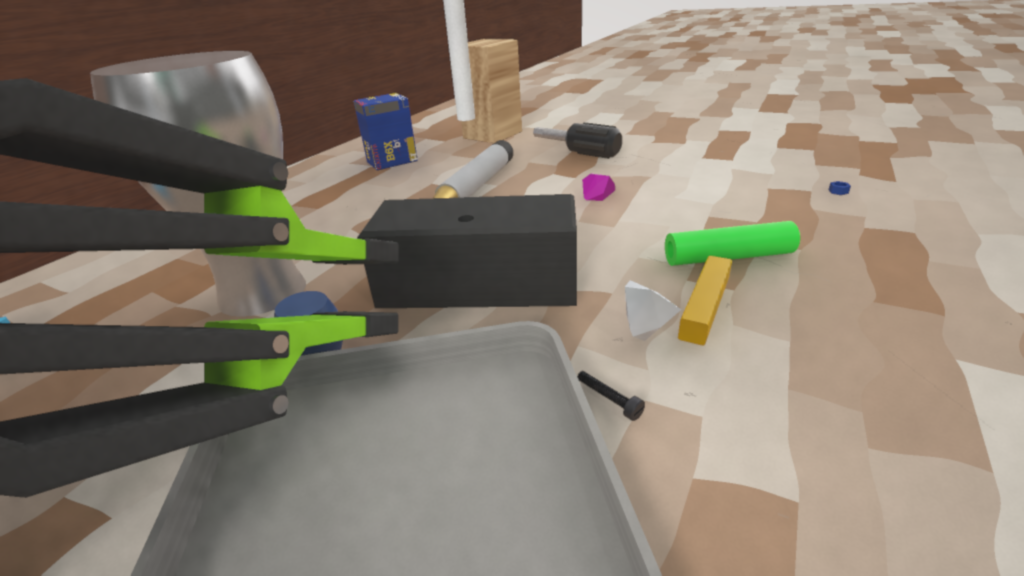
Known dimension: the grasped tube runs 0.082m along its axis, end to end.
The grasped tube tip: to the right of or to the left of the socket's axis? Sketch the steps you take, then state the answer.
Tip at (466, 118), socket at (465, 218)
Gap along the axis ≈ 40.9 mm
Pushed straight in, it lands at (477, 216)
Its miss has a component of 11.4 px right
Scale that way ≈ 2.35 px/mm
Offset = 11.4 / 2.35 = 4.9 mm
Final answer: right
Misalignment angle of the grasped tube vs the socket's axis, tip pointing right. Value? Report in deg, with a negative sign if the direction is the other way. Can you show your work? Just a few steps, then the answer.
Tip at (466, 118)
30 mm back along its center line: (457, 32)
If it were straight, that would be at (456, 32)
The difference has a component of 0.1 px right
At about 2.83 px/mm, that's 0.1 / 2.83 = 0.0 mm
Its upper end leans asin(0.0 / 30) = 0° that way
Final answer: 0
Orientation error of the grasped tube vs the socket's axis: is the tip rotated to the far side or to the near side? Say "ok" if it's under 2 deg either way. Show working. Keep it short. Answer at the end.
If it were straight, the grasped tube would be seen about 77° from end-on
It's seen about 77° from end-on
Its upper end leans 77 - 77 = 0°
Final answer: ok
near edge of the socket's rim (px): (466, 222)
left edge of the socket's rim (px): (457, 219)
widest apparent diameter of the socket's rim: 17 px
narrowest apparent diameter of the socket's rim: 7 px
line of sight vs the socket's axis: 66 deg
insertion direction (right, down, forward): [0.06, 0.85, 0.53]
